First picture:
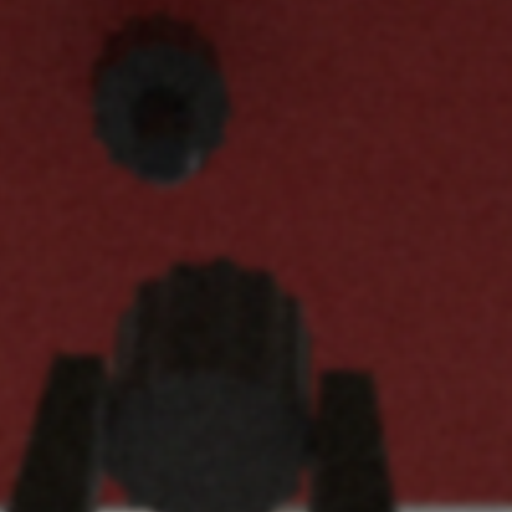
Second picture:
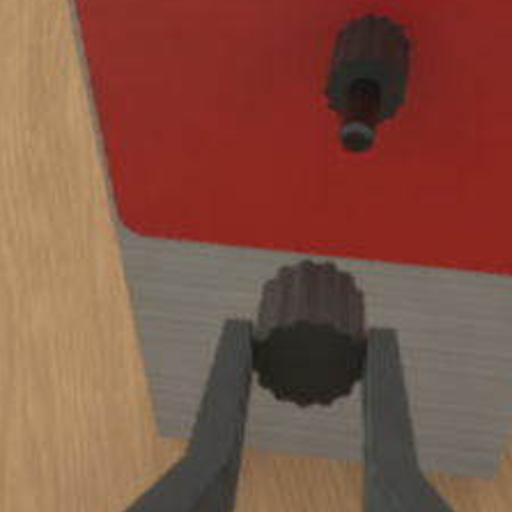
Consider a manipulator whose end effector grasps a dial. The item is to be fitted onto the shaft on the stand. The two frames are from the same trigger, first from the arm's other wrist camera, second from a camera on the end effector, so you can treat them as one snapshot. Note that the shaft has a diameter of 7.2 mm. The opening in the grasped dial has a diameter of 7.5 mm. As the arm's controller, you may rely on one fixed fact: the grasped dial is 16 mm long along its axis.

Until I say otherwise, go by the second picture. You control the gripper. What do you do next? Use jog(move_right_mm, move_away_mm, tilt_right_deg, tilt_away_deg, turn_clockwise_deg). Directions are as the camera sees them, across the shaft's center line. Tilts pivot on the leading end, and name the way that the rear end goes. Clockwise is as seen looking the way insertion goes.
jog(2.3, 1.0, -4, 12, 0)
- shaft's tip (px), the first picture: (167, 159)
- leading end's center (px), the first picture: (213, 338)
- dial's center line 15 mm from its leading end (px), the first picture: (206, 448)
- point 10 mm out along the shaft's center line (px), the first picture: (171, 190)
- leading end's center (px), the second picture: (312, 303)
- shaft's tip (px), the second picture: (355, 142)
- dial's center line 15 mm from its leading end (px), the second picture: (308, 361)
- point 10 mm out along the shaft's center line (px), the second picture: (349, 174)
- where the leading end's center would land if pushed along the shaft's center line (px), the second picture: (344, 135)
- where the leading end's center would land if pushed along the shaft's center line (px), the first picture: (186, 170)
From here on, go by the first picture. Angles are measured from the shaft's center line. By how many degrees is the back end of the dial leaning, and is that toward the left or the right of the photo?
7.3°, toward the left.
